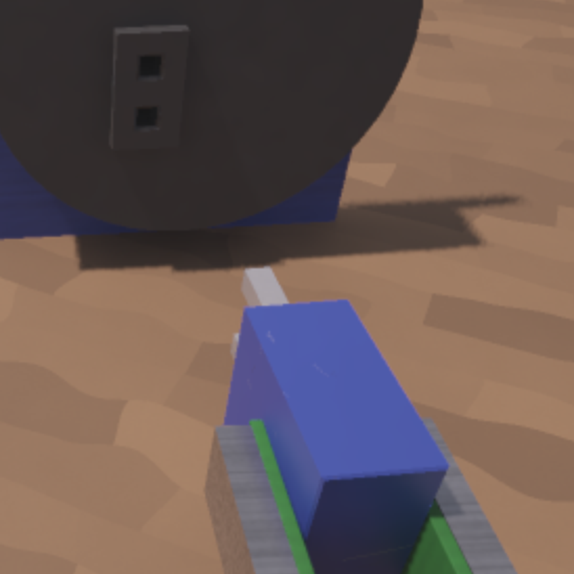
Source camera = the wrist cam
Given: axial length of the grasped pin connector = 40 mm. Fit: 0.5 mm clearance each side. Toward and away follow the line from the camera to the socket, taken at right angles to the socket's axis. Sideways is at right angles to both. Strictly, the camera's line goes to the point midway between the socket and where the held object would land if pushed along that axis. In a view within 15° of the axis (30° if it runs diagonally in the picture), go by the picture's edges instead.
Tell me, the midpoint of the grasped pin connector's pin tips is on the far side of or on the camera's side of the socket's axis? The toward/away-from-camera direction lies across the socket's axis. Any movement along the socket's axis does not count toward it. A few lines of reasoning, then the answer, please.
Tip at (249, 311), socket at (149, 93)
Gap along the axis ≈ 78.2 mm
Pushed straight in, it lands at (155, 83)
Its miss has a component of 6.4 px towards the camera
Scale that way ≈ 4.14 px/mm
Offset = 6.4 / 4.14 = 1.5 mm
=> Camera's side

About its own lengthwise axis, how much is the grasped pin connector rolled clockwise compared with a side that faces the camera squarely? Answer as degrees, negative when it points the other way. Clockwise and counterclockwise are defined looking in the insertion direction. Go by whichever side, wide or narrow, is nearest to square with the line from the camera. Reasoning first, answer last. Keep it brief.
Across its tip, its midline runs from (237, 312) to (261, 310)
Square to the camera, that would run from (237, 316) to (261, 306)
So it's rolled about 26° clockwise
=> 26

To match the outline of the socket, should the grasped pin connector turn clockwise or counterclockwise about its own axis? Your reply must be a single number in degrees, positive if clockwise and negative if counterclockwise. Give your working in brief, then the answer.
Across its tip, its midline runs from (237, 312) to (261, 310)
Matched to the socket, that would run from (237, 312) to (261, 310)
So it's rolled about 0°
=> 0

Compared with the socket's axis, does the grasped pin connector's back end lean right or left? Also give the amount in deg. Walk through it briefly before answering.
Tip at (249, 311)
30 mm back along its center line: (323, 472)
If it were straight, that would be at (316, 473)
The difference has a component of 7.2 px right
At about 8.8 px/mm, that's 7.2 / 8.8 = 0.8 mm
Its back end leans asin(0.8 / 30) = 2° that way, so its tip points left
=> 2 deg right

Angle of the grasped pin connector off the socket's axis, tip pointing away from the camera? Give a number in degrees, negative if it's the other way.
-1
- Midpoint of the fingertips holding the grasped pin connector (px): (311, 449)
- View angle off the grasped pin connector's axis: 44 deg
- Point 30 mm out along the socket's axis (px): (175, 161)
